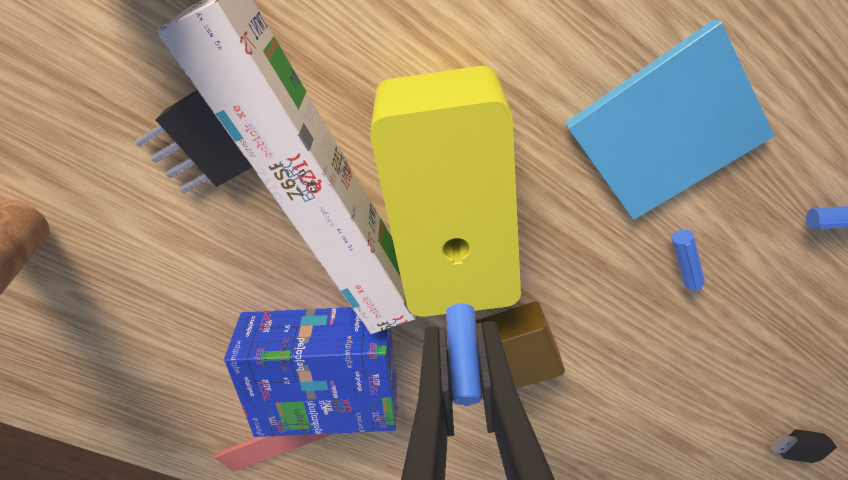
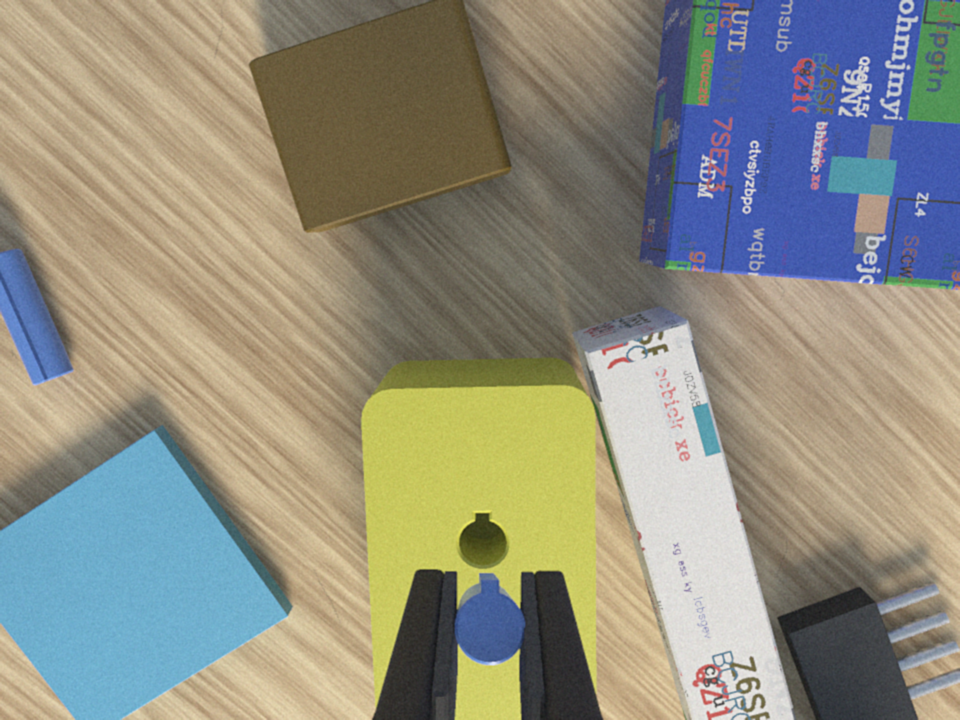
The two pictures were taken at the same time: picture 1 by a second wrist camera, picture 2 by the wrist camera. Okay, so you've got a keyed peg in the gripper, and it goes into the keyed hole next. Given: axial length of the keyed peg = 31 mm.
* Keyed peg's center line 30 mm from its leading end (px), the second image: [490, 627]
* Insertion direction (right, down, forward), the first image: [-0.03, -0.59, 0.81]
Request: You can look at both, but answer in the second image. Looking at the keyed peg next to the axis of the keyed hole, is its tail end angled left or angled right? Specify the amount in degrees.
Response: Right, 1.0°
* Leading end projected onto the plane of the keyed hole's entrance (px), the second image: [487, 540]
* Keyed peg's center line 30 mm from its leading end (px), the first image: [466, 398]
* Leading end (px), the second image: [485, 610]
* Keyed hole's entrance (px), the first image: [456, 249]
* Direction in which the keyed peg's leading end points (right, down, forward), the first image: [-0.04, -0.85, 0.53]
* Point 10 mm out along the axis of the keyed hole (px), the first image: [458, 266]
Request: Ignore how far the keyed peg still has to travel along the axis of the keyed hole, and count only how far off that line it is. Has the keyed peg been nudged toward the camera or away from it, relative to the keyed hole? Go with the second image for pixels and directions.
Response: Toward it
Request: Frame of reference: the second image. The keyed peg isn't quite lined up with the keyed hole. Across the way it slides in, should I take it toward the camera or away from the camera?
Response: away
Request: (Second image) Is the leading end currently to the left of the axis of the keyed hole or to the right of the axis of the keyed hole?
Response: Right
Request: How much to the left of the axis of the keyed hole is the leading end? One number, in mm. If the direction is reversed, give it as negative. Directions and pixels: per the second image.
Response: -1.0
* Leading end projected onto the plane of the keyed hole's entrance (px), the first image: [453, 251]
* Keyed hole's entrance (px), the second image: [482, 543]
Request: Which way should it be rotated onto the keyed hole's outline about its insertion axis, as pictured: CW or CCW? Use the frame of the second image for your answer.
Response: CCW
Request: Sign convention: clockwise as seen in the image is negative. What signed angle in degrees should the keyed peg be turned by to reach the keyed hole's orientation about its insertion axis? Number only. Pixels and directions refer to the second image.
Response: 1.8
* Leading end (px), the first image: [460, 309]
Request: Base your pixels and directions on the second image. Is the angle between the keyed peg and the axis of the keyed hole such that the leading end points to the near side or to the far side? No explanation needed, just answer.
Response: Far side
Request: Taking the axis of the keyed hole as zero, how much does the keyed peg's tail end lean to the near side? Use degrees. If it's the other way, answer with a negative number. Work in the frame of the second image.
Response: 21.5
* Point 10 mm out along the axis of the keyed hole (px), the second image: [482, 562]
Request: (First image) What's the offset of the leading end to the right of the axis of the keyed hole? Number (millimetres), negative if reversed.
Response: -1.0
